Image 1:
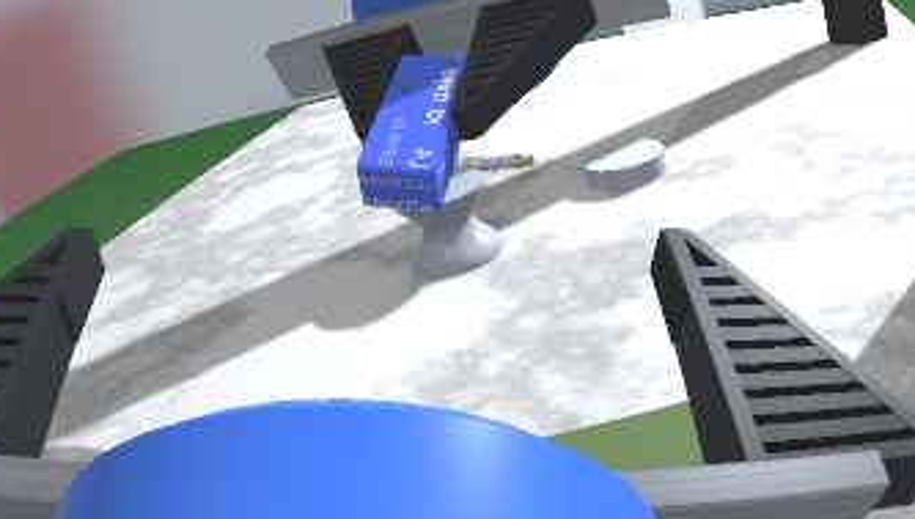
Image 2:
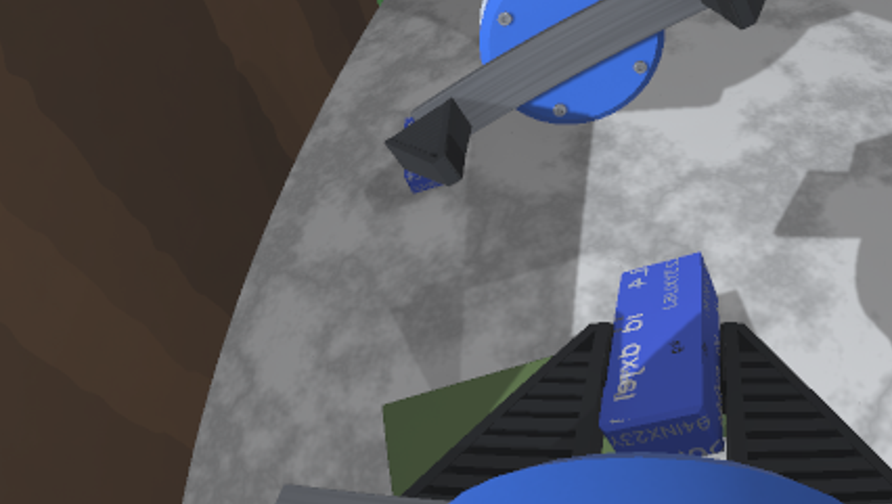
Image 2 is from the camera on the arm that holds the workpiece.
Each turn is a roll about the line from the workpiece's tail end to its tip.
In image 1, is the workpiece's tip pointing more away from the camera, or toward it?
toward
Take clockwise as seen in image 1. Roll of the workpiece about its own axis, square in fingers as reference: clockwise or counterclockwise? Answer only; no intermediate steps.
clockwise
